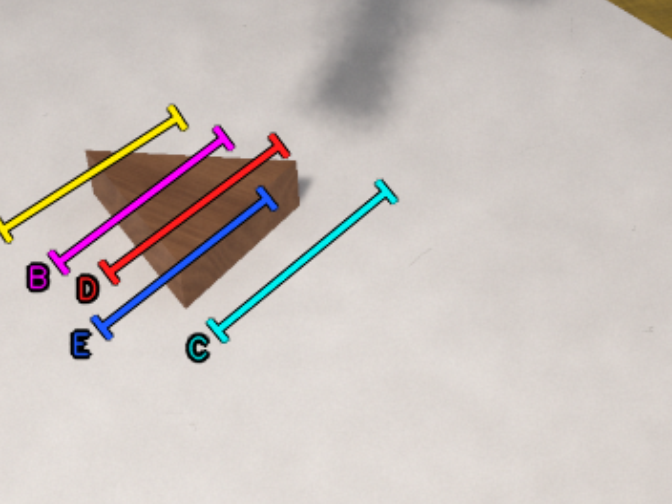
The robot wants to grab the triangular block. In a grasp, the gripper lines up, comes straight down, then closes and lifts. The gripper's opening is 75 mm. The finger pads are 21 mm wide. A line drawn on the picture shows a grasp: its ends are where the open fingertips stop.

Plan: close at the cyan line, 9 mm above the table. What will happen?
The fingers miss it, and close on air.
